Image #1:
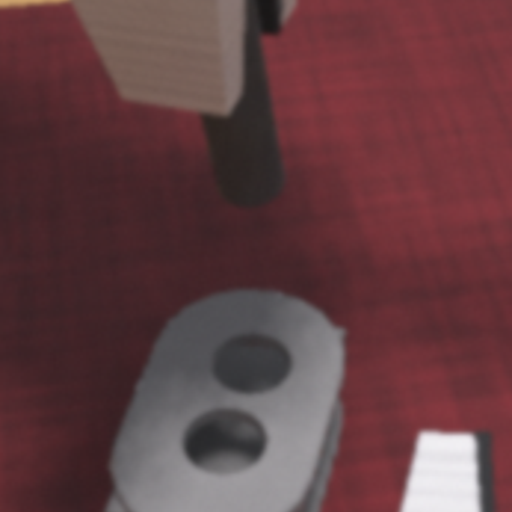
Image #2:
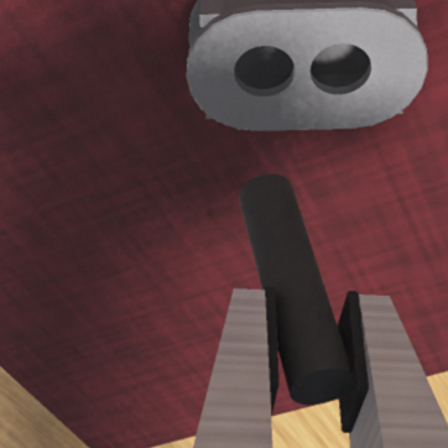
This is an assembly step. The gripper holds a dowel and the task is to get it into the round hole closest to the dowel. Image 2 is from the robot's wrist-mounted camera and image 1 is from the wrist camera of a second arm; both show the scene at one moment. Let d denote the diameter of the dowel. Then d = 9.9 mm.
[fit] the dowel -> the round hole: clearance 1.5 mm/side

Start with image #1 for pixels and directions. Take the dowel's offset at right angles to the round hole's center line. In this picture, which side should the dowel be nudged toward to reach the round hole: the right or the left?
It should be nudged toward the left.
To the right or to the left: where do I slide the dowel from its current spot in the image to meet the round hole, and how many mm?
To the left, 0.7 mm
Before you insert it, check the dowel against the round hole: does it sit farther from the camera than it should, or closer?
Farther
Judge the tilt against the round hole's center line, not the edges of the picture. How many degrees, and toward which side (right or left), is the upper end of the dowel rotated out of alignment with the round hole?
6° to the left
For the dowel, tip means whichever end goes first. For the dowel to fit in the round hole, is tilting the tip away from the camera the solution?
No
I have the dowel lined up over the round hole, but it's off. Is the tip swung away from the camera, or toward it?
Away from the camera.
